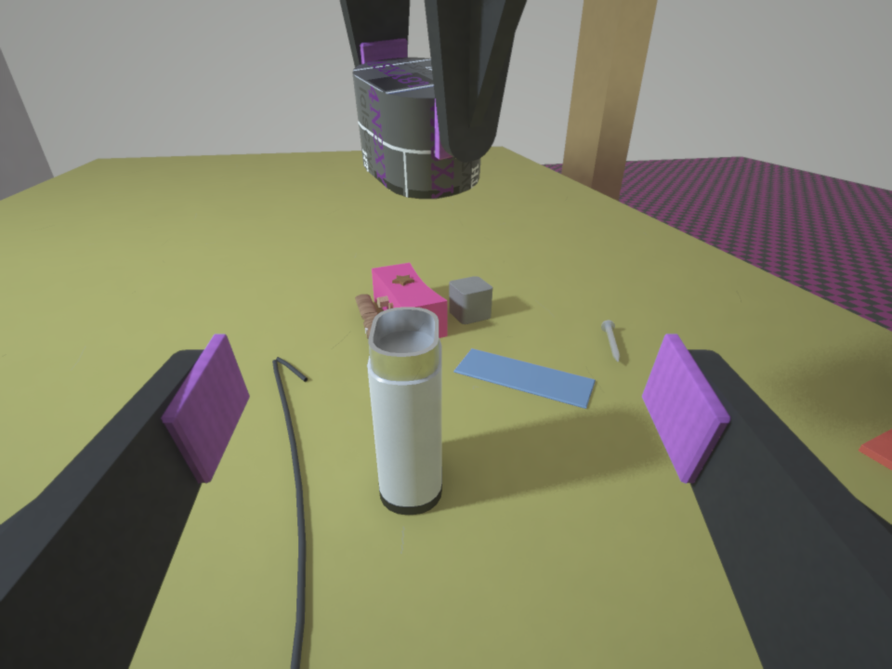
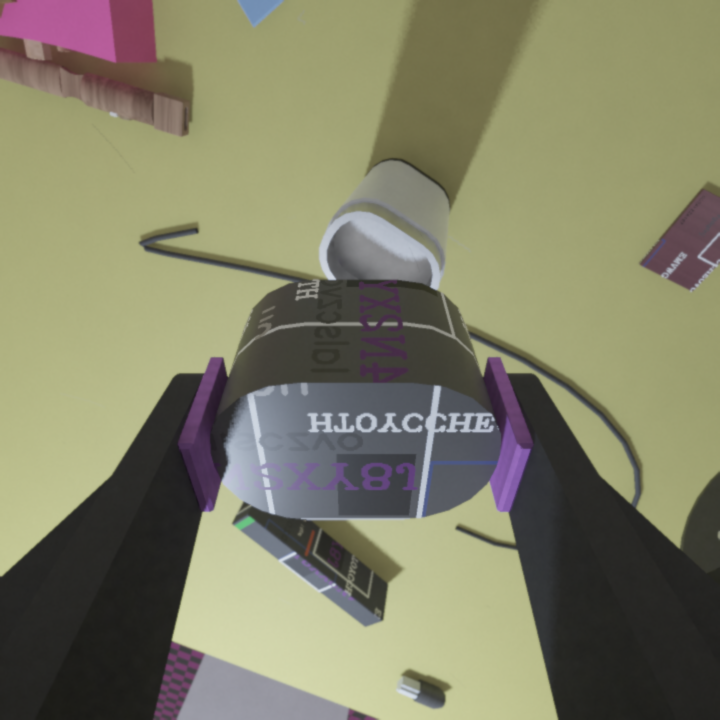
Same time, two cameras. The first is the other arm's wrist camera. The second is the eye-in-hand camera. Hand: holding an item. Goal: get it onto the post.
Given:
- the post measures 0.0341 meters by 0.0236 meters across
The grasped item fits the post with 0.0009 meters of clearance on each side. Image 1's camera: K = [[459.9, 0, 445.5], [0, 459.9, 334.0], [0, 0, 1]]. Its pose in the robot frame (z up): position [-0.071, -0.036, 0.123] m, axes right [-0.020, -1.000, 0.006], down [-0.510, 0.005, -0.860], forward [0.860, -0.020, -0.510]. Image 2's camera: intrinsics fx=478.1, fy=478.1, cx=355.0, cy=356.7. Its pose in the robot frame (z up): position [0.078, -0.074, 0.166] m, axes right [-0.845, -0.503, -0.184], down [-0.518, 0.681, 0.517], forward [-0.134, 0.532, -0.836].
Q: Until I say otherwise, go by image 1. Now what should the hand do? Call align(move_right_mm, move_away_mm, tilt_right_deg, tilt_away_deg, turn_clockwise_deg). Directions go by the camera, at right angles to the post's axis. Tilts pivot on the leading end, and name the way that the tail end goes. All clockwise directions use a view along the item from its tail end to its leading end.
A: align(-6.6, 0.5, 1, 12, 30)
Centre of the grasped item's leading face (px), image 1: [420, 169]
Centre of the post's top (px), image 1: [404, 329]
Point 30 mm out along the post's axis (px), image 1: [400, 246]
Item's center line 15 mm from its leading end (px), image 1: [418, 114]
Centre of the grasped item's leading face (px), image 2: [355, 349]
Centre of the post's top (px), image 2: [378, 267]
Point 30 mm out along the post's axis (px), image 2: [359, 316]
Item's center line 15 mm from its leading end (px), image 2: [355, 410]
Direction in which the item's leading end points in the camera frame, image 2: [0.00, -0.62, 0.78]
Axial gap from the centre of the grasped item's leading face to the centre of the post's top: 53.2 mm
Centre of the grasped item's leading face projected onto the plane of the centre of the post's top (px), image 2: [392, 248]
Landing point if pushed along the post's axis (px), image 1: [423, 329]
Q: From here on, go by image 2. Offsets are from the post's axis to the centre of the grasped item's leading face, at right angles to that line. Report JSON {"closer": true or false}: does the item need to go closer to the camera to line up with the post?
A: {"closer": false}
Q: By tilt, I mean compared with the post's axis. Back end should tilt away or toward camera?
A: toward
